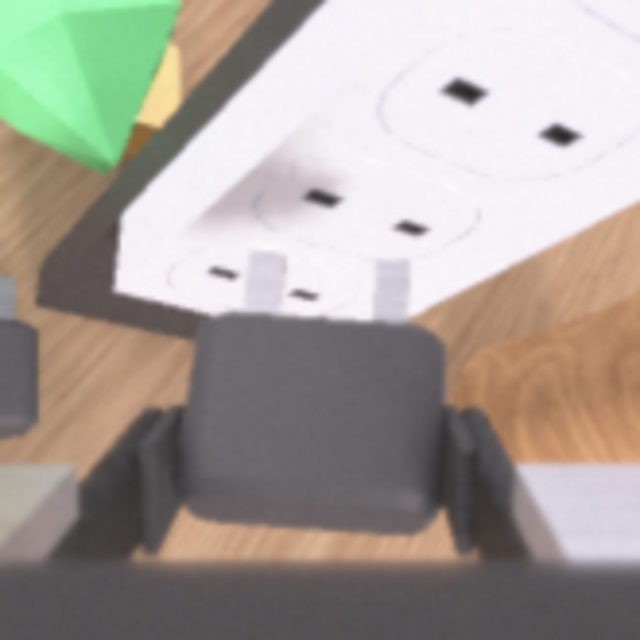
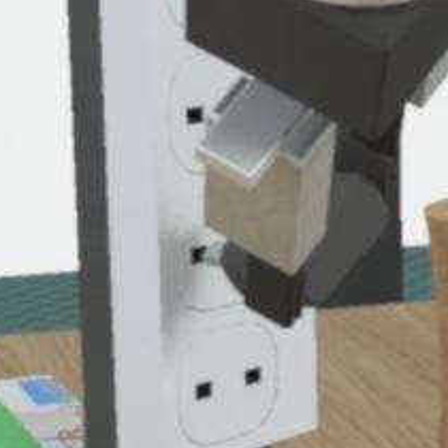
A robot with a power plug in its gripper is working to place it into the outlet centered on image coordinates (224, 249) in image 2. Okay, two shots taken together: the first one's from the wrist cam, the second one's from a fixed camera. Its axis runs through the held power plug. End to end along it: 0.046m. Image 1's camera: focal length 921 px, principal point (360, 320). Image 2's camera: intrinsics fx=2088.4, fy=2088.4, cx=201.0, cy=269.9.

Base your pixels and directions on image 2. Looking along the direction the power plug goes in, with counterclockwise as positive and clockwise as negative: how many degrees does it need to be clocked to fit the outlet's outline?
-34°

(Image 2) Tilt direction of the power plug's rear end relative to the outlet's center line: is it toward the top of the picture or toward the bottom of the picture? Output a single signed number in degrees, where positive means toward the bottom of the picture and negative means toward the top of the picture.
0

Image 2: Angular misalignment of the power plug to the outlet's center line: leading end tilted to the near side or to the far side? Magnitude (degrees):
7 deg to the far side

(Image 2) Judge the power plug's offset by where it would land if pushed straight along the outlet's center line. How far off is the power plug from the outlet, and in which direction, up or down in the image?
6.7 mm up

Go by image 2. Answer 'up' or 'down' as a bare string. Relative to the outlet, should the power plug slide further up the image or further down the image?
down

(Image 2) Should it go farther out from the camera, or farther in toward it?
Farther out from the camera, 18.6 mm.

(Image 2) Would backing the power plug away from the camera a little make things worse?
No
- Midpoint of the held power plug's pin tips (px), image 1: (331, 259)
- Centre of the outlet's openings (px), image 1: (368, 214)
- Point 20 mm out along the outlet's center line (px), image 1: (368, 304)
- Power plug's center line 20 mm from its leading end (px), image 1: (321, 361)
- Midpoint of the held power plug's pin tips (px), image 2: (232, 227)
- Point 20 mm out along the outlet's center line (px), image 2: (273, 256)
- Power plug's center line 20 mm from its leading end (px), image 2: (278, 233)
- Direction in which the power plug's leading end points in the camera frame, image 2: [-0.63, -0.10, 0.77]
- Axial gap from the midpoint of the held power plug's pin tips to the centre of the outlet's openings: 19.3 mm
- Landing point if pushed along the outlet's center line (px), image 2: (185, 220)
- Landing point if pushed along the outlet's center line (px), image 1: (332, 165)

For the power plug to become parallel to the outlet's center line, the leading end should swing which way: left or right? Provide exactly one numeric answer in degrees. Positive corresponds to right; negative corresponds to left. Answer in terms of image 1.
-4

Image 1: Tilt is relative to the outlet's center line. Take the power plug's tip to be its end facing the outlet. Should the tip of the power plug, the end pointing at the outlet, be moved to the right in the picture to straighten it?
No

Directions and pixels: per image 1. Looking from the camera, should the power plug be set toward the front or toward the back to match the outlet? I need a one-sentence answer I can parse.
It should be set toward the back.

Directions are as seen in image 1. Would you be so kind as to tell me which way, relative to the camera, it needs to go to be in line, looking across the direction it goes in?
Away from the camera
